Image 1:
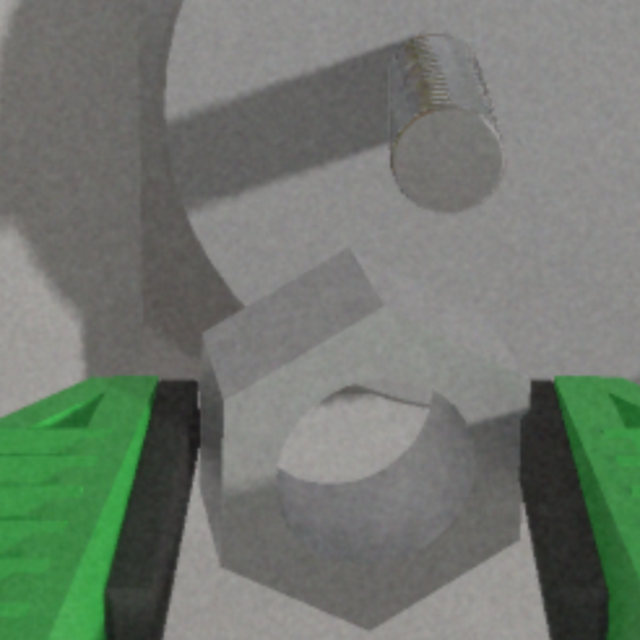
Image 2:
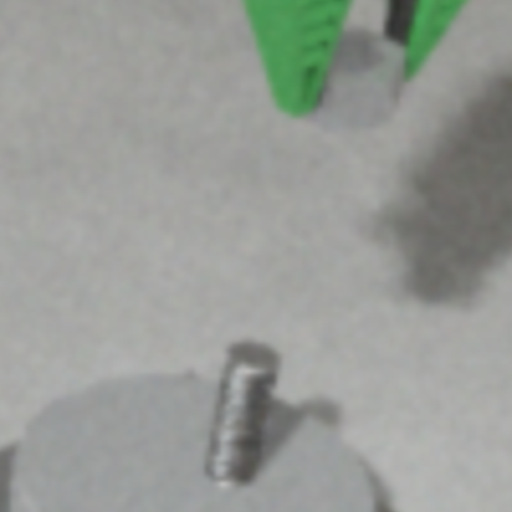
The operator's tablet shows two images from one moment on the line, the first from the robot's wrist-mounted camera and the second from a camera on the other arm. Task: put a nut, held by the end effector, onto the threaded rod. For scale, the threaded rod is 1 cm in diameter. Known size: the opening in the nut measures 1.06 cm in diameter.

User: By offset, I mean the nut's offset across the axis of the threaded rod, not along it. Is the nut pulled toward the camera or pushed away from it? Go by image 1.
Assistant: pulled
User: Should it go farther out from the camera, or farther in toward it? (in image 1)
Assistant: Farther out from the camera, 2.1 mm.
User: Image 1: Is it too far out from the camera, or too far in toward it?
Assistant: Too far in toward the camera, 2.1 mm.
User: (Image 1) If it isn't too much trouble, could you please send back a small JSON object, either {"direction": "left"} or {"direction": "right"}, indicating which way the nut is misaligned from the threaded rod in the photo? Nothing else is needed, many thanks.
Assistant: {"direction": "left"}
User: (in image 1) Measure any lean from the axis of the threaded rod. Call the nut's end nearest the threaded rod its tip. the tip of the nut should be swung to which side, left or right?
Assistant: right
